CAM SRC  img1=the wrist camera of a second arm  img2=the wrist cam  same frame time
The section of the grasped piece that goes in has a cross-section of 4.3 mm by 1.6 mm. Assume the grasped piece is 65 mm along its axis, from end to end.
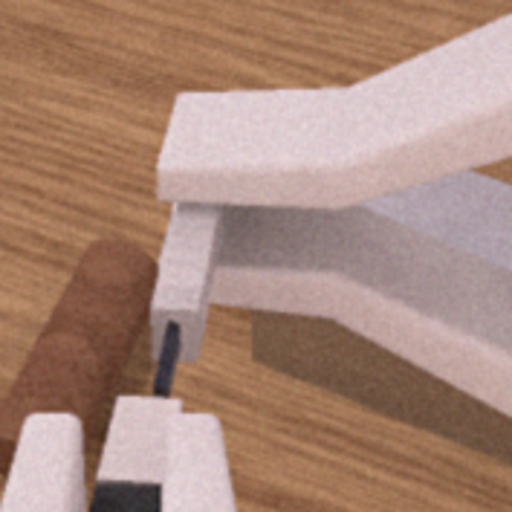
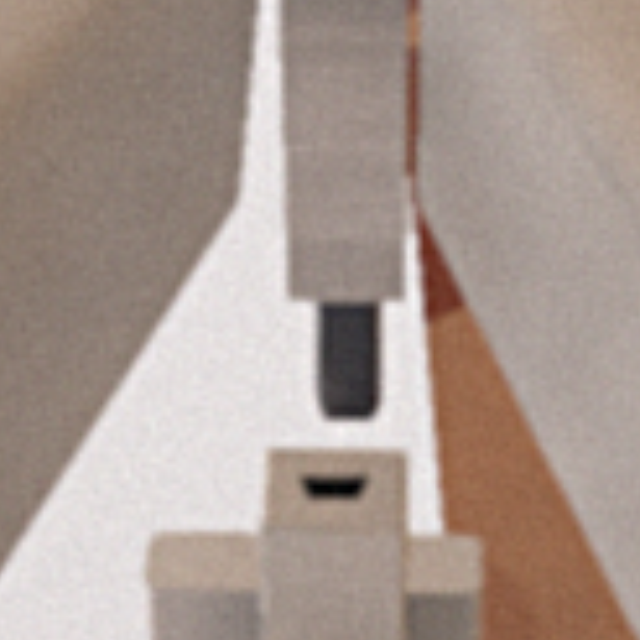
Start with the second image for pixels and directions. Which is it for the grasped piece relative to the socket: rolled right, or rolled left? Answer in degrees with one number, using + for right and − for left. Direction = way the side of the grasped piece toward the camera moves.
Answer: 0
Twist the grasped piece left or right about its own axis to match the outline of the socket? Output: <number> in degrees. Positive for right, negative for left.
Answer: 0
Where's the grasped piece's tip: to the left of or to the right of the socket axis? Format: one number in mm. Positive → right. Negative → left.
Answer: 1.1
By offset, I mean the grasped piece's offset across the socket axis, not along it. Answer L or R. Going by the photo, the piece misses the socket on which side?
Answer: R
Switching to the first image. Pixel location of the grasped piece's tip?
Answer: [159, 401]
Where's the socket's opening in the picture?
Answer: [151, 433]
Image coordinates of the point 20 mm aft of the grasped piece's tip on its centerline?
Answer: [180, 308]
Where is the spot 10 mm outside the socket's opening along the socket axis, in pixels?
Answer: [162, 381]
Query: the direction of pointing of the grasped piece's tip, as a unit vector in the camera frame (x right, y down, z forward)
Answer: [-0.11, 0.64, -0.76]
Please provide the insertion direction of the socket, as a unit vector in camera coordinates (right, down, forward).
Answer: [-0.11, 0.64, -0.76]
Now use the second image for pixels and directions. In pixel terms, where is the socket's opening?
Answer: [333, 487]
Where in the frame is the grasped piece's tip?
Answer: [349, 411]
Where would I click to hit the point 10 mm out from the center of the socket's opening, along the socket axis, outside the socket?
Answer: [332, 388]
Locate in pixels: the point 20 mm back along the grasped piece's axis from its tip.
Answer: [347, 196]
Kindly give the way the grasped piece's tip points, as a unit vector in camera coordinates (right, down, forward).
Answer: [-0.03, 0.79, 0.62]
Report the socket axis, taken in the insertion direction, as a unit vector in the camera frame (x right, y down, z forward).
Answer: [-0.03, 0.79, 0.62]
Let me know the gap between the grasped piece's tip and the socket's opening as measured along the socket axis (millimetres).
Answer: 7.7
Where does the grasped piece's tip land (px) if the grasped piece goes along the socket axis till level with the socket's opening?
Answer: [350, 486]
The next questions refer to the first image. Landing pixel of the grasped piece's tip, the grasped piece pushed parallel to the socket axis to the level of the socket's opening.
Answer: [150, 441]
